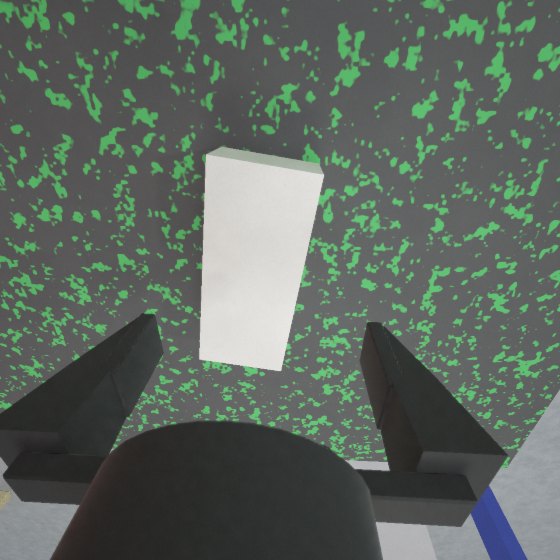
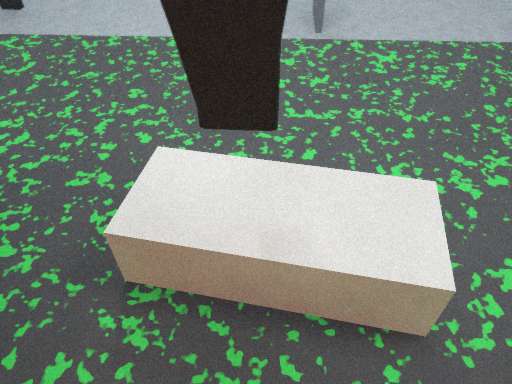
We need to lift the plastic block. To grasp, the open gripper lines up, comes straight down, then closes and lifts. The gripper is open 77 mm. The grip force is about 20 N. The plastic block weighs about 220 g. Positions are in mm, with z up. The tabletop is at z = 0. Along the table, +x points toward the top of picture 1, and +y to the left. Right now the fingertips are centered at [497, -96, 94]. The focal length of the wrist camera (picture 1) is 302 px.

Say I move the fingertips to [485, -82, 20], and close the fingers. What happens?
It's held firmly, and lifts cleanly.
